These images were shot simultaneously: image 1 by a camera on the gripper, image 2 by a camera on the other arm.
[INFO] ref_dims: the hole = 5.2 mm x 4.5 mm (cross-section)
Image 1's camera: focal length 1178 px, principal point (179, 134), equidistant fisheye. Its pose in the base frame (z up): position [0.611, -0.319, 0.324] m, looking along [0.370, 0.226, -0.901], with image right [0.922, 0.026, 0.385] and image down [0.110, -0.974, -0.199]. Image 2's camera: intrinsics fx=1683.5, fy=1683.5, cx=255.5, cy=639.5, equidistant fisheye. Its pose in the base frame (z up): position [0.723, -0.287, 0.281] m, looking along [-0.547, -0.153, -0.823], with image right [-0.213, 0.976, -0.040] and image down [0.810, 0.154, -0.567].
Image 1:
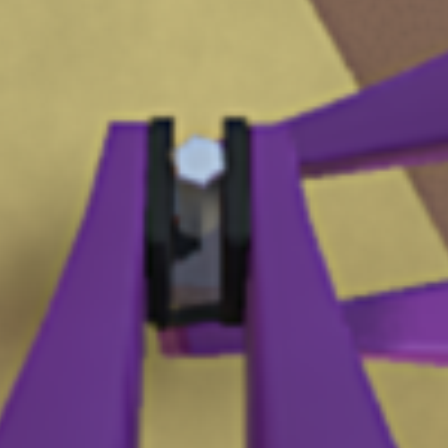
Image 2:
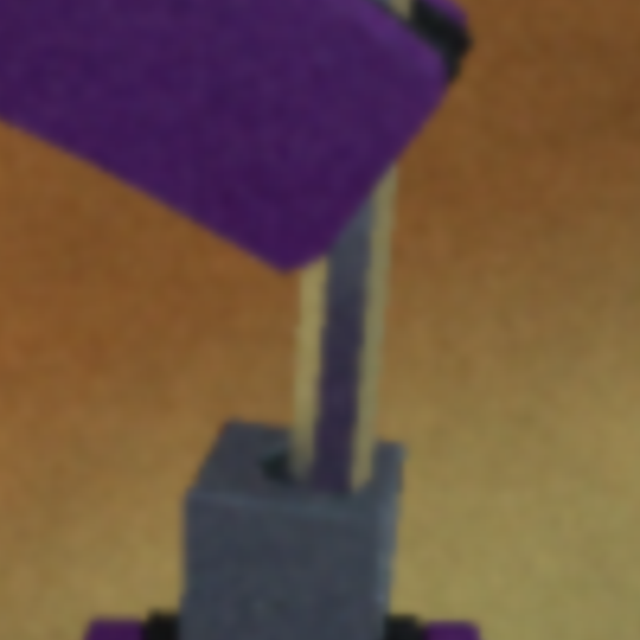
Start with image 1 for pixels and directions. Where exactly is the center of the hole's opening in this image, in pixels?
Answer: (180, 237)
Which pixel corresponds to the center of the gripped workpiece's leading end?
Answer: (197, 219)
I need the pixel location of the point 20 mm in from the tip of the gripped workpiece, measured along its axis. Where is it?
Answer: (197, 185)
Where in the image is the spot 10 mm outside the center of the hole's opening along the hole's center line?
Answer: (179, 224)
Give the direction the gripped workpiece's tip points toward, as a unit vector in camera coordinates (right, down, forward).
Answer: [0.01, 0.23, 0.97]
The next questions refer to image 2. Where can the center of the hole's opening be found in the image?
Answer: (299, 464)
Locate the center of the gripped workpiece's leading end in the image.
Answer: (329, 480)
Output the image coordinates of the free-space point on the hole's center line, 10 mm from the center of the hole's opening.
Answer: (310, 306)
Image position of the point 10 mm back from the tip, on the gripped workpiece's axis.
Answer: (342, 319)
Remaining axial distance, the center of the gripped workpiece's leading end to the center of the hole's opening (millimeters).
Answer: 0.1 mm
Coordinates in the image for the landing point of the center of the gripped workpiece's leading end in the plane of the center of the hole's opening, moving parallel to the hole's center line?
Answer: (329, 482)
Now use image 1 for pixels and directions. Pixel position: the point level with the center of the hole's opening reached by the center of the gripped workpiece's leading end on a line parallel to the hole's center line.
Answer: (197, 219)
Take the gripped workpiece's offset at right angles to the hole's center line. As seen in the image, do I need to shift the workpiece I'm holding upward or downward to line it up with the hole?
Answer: downward
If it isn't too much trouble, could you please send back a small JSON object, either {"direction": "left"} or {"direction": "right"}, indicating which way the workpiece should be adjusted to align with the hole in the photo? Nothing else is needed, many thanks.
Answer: {"direction": "left"}
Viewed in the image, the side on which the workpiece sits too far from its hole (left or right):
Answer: Right
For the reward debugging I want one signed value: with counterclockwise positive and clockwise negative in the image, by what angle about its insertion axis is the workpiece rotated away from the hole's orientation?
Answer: 11°
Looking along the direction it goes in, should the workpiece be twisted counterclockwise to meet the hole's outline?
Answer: No.
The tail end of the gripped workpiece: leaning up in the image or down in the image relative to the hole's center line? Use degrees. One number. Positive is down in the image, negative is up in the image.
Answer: 0
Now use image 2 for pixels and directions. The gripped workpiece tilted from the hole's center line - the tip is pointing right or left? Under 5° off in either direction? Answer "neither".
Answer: neither
